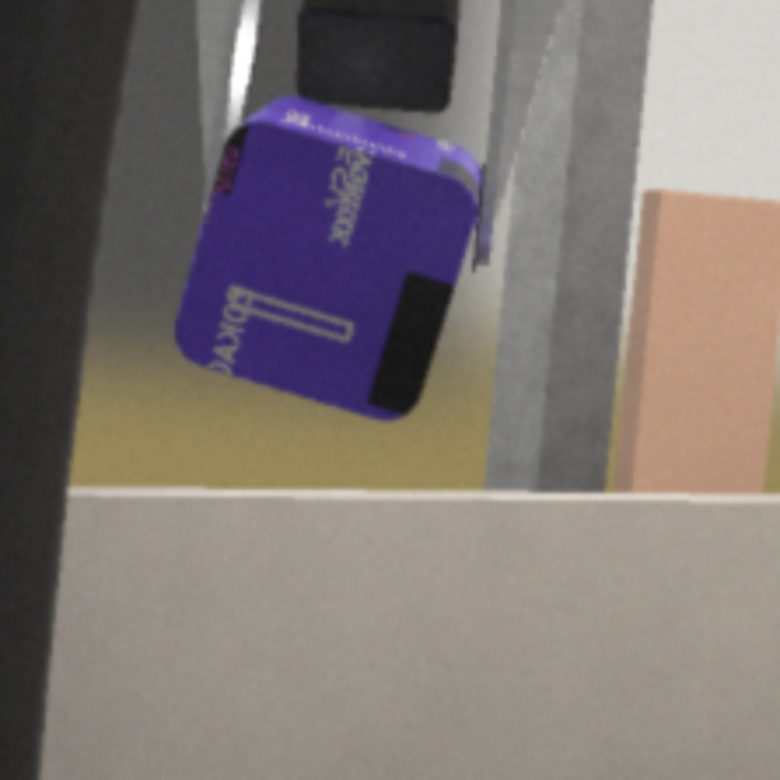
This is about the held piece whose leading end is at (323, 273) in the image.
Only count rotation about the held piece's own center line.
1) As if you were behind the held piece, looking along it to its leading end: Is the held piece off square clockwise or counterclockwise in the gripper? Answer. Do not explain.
counterclockwise
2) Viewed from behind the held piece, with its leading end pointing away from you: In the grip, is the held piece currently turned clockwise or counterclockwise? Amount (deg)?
12 degrees counterclockwise
